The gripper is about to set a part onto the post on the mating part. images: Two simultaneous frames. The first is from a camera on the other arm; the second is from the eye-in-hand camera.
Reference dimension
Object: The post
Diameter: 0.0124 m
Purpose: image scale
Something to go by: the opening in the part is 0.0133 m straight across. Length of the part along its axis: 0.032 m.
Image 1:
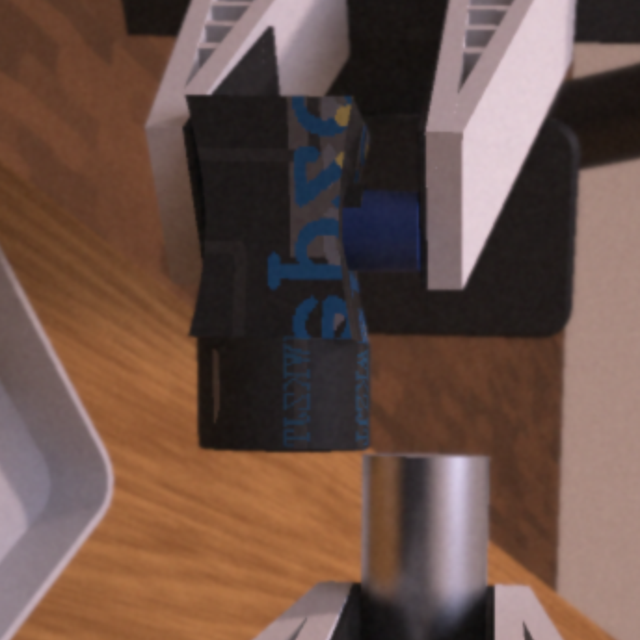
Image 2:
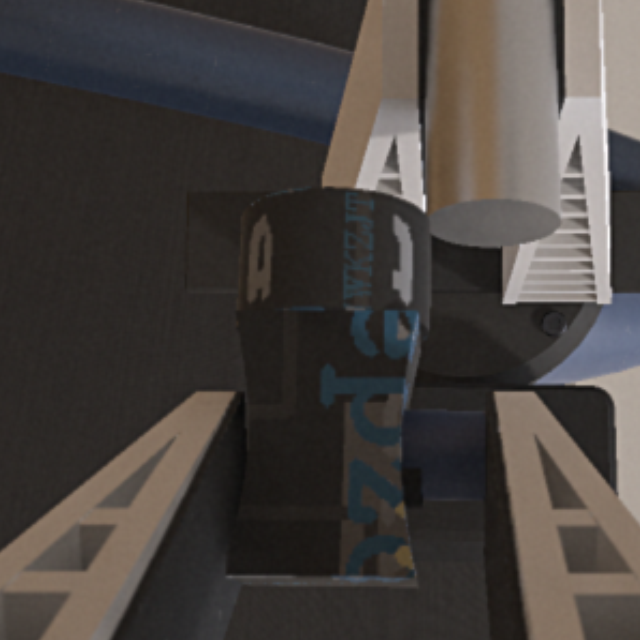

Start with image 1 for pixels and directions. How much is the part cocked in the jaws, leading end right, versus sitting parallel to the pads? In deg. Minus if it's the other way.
0
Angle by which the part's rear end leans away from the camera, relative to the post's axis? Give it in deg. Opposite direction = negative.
-1
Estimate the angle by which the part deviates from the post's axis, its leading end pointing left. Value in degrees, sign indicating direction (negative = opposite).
0
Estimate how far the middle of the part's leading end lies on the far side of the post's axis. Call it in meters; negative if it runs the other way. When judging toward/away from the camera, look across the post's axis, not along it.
0.0038
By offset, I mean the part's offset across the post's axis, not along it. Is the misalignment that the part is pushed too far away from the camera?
Yes
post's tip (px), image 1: x=426, y=455
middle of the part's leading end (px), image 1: x=285, y=448
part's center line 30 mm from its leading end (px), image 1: x=284, y=137
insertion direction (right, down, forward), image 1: [-0.02, 1.00, 0.09]
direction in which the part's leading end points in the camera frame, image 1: [-0.01, 0.99, 0.11]
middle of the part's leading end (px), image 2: x=336, y=219
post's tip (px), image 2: x=493, y=224
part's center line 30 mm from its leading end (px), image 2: x=326, y=559
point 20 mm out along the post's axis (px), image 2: x=496, y=440
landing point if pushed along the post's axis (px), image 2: x=336, y=216
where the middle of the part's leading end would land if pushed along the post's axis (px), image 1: x=285, y=451
